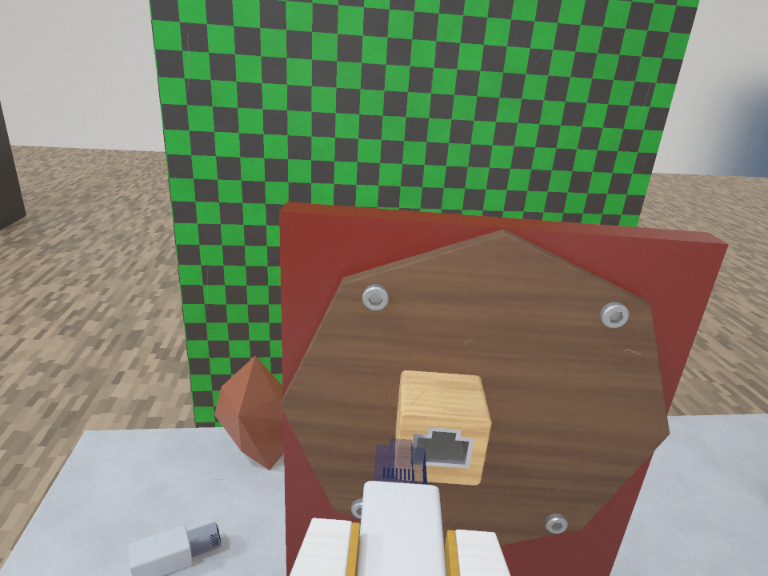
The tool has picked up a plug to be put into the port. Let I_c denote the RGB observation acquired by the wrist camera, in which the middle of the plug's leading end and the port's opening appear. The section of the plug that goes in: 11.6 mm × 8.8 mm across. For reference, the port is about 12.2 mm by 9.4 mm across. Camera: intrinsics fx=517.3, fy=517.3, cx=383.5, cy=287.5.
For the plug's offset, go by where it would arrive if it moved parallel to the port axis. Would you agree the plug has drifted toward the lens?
No
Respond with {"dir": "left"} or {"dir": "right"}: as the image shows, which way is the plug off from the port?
{"dir": "left"}
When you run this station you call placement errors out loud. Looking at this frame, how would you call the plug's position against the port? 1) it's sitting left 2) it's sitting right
1
